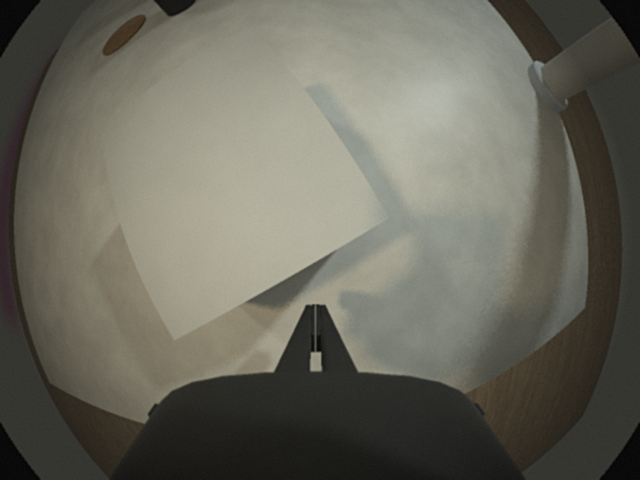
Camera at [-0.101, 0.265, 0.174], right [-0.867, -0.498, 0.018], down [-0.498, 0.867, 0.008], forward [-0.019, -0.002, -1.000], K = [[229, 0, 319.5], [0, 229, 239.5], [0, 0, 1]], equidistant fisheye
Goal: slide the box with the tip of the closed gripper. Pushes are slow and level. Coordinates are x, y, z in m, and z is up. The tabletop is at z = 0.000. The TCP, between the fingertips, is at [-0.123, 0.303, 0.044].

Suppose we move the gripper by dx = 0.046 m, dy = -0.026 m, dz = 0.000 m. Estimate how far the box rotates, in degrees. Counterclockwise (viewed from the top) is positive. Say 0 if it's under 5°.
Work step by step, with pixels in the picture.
The push goes from [315, 312] to [268, 235].
In the picture, it goes mostly up.
The center of mass is at [229, 178].
The push's line passes through the center of mass.
Pushing up, through the center of mass, slides it with almost no turn.
Answer: 0

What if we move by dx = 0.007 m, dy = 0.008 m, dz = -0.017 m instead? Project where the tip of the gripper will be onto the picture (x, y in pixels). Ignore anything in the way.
[299, 309]

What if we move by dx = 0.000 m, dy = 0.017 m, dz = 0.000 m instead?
[302, 334]
